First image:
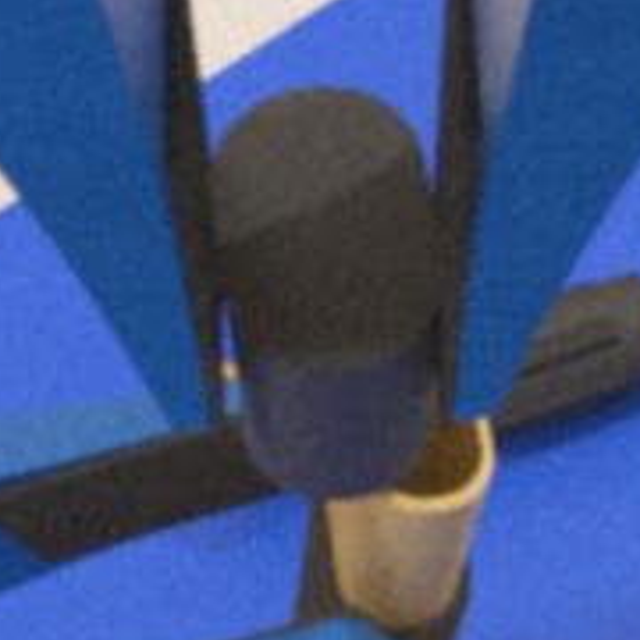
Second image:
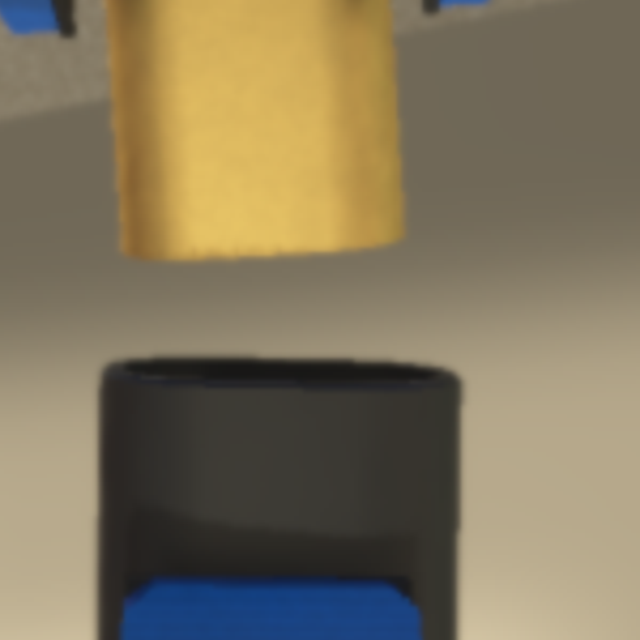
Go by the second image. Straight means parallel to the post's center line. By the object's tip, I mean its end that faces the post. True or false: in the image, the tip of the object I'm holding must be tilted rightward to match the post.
False
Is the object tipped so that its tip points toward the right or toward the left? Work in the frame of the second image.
Its tip points toward the right.
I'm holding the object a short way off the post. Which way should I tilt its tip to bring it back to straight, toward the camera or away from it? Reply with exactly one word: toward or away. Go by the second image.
toward
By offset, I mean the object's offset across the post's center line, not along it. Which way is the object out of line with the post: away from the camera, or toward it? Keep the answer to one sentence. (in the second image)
It is out of line toward the camera.
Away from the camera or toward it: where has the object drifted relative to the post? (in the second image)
Toward it
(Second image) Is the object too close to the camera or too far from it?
Too close
